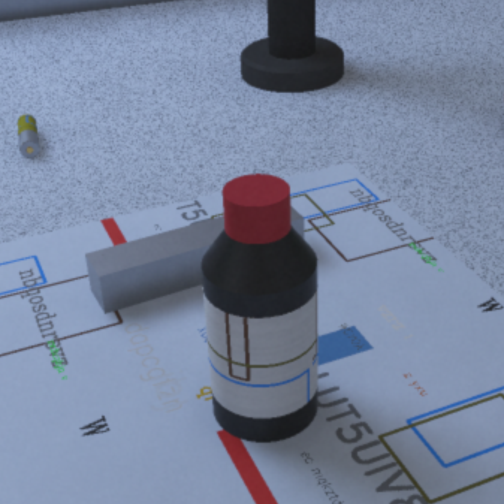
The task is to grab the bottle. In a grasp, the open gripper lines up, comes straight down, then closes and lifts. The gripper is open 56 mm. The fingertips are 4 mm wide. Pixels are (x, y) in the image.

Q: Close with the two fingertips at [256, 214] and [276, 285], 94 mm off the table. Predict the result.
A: It's held firmly, and lifts cleanly.
